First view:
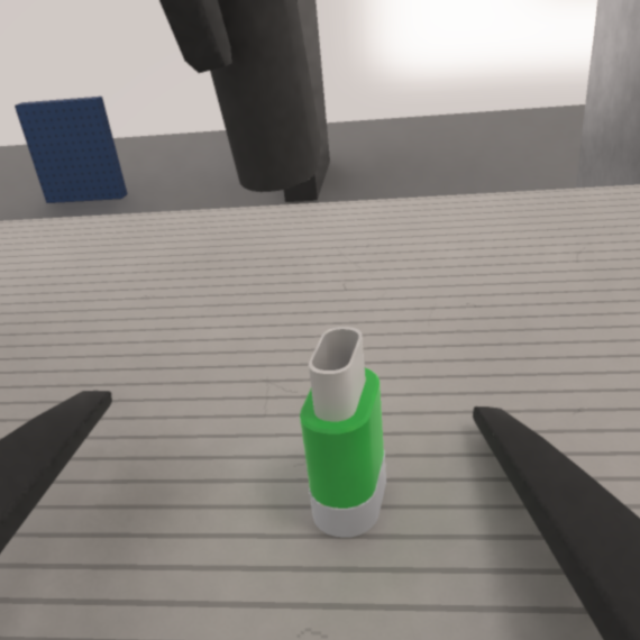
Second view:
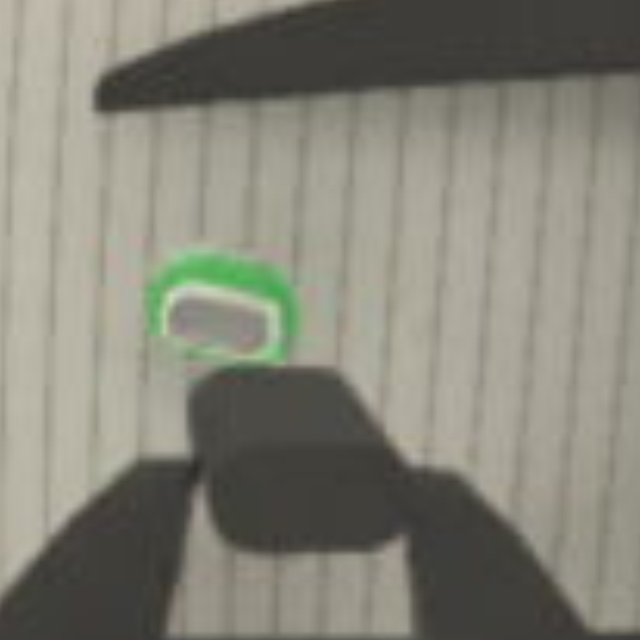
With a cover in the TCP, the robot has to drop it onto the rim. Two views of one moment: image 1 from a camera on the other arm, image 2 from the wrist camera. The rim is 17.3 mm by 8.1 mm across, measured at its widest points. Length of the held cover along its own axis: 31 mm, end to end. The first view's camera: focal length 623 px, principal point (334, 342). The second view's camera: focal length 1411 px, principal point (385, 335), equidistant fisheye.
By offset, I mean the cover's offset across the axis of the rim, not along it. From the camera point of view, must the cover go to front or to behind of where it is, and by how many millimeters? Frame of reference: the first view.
To behind, 7.4 mm
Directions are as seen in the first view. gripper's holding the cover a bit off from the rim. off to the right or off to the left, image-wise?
to the left
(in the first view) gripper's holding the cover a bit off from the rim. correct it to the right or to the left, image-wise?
to the right
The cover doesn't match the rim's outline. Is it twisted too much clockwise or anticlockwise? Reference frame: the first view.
anticlockwise
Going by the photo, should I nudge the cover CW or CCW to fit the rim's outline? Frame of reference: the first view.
Nudge it 10° CW.
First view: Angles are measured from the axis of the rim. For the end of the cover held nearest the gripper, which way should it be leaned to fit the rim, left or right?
right
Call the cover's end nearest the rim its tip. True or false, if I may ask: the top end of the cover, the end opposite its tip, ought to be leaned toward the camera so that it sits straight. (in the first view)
False
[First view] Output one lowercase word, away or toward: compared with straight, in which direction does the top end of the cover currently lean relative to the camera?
toward
